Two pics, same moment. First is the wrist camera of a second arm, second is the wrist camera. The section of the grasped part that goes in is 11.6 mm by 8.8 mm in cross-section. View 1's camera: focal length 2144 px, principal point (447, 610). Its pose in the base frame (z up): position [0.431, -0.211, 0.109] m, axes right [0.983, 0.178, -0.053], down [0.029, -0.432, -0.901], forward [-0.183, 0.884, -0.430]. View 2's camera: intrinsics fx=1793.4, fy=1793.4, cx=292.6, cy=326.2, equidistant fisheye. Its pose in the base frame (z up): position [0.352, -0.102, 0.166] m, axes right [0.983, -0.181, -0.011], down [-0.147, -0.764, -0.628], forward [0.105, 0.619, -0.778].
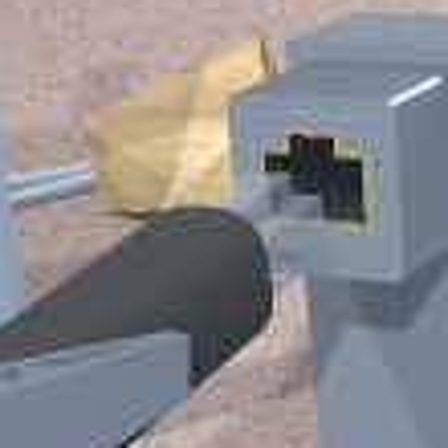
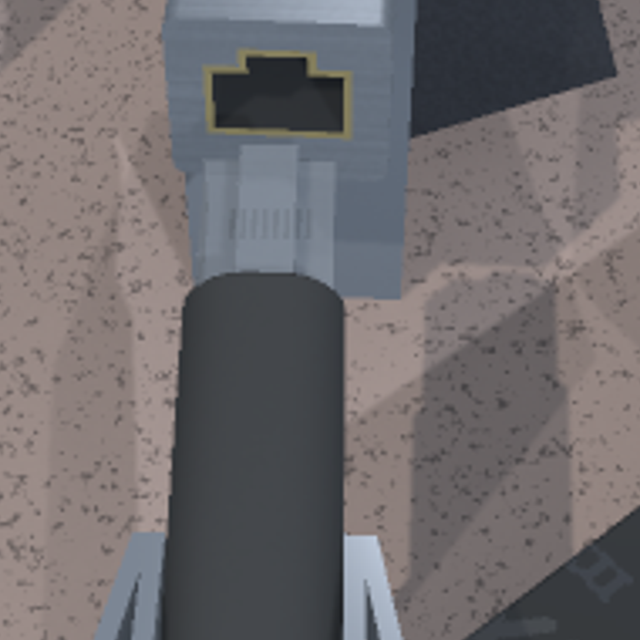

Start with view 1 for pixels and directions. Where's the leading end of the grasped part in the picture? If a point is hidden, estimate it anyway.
(276, 221)
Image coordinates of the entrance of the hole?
(315, 188)
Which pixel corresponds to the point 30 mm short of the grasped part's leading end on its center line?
(142, 326)
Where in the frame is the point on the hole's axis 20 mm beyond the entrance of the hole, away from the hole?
(224, 236)
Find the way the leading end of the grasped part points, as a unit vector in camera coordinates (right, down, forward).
[0.37, -0.48, 0.79]
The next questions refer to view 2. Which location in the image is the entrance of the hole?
(278, 102)
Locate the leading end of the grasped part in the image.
(270, 182)
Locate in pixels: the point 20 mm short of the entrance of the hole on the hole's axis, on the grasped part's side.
(260, 264)
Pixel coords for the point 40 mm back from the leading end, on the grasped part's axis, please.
(254, 580)
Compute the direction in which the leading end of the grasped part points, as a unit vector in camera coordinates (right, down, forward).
[0.02, -0.82, 0.57]
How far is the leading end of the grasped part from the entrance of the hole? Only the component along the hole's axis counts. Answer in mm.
9 mm
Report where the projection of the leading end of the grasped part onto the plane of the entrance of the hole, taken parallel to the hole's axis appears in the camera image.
(278, 113)
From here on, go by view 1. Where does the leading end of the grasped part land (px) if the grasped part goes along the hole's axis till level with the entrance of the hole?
(315, 200)
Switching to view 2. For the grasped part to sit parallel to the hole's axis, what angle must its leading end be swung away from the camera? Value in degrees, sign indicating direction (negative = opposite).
4
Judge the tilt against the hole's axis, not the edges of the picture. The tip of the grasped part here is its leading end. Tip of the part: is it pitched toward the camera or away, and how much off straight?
Toward, 4°
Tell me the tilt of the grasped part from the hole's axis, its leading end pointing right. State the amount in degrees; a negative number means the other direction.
-3
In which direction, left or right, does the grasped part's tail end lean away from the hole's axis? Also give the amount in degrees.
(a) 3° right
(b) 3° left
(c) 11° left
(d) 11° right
a
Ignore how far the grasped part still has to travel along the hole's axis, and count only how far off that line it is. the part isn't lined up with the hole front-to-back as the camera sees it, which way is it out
back, away from the camera
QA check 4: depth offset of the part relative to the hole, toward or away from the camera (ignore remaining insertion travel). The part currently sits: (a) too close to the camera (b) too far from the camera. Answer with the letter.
b
